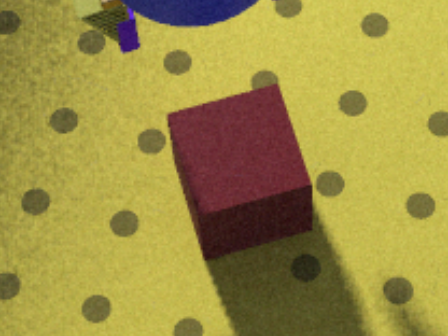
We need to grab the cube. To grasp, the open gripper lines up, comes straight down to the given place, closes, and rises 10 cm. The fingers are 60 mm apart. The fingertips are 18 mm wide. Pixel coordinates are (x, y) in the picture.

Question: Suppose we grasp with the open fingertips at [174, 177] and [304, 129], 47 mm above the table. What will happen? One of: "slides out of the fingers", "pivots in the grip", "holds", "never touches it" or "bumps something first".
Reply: holds
